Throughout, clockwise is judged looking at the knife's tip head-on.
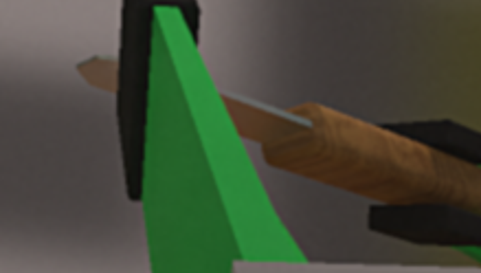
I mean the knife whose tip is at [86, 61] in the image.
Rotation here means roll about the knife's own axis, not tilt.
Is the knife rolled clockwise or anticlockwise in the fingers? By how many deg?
11.3° anticlockwise
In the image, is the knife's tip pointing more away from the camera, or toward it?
toward
